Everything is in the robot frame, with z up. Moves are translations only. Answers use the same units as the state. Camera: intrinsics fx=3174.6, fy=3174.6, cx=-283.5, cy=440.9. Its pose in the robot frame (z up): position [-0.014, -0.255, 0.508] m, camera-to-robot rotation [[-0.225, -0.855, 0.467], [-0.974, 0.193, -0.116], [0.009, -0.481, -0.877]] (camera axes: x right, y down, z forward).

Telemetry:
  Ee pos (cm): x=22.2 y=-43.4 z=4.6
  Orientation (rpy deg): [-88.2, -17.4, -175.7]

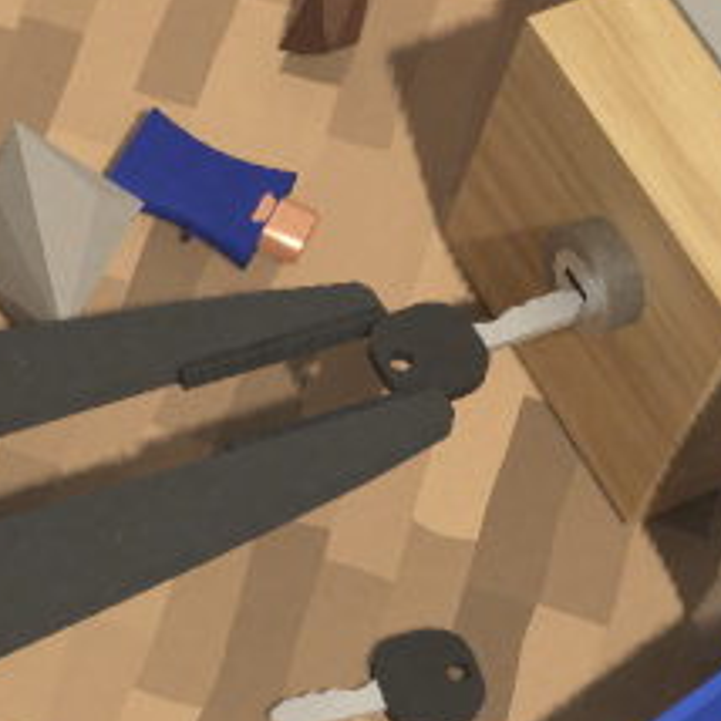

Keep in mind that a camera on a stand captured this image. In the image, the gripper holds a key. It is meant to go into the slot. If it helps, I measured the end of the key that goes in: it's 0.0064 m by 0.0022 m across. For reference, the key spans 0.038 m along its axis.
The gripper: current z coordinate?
4.6 cm

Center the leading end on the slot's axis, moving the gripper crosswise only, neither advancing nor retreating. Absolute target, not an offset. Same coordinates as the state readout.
x=22.4 y=-43.4 z=4.8

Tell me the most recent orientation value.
[-88.2, -17.4, -175.7]

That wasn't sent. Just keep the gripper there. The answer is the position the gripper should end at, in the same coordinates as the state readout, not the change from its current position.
x=22.2 y=-43.4 z=4.6
